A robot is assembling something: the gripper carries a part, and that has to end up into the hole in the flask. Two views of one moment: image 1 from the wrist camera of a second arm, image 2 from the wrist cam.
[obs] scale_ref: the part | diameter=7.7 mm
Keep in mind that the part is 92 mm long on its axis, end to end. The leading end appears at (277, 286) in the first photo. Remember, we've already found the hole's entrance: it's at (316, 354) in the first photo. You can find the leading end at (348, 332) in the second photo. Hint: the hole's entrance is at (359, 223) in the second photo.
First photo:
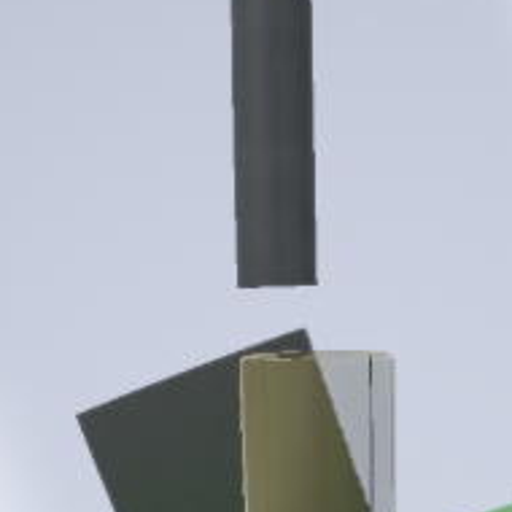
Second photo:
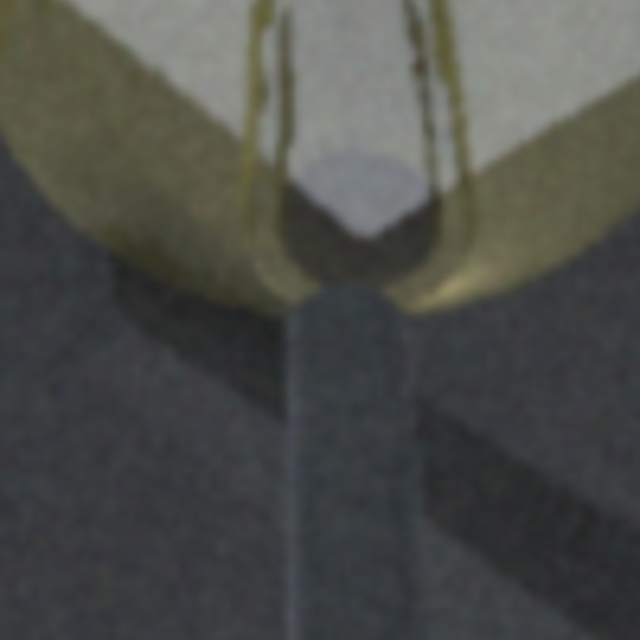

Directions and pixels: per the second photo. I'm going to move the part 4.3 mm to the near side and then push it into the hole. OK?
Yes. It's already straight, so go ahead.
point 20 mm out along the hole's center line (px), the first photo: (313, 157)
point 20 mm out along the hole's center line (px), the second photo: (366, 388)
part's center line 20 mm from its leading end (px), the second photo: (355, 517)
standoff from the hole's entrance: 6.9 mm
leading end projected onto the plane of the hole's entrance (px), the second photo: (346, 278)
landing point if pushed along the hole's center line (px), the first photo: (279, 356)
